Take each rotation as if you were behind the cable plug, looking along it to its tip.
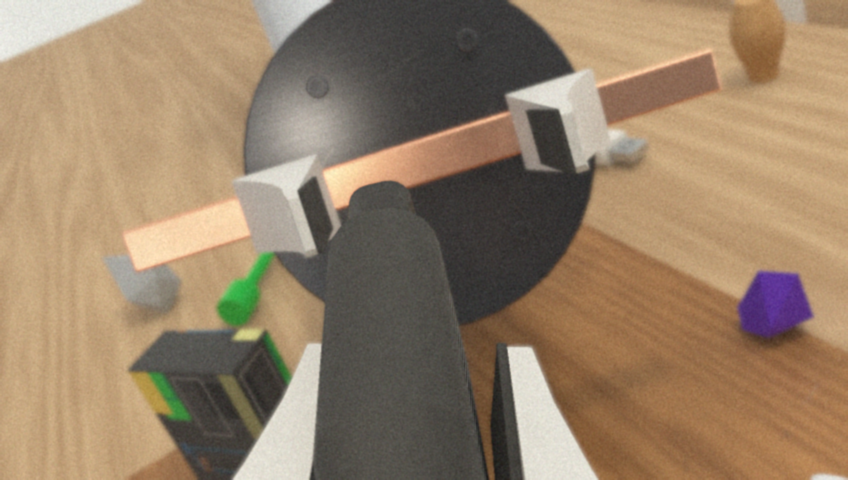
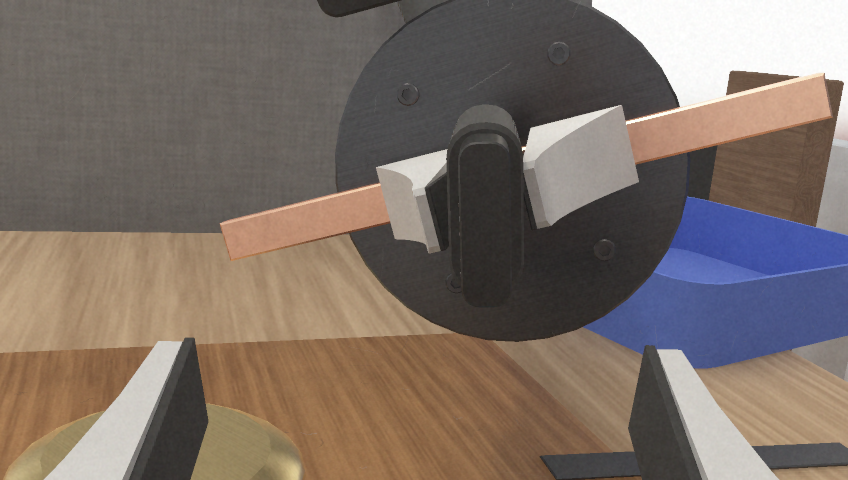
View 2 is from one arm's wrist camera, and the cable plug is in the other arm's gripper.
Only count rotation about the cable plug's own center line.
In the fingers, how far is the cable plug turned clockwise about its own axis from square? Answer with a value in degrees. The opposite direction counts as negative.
-13.2
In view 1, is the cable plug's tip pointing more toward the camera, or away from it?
Away
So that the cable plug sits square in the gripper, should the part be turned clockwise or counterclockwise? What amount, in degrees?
Clockwise, 13.2°
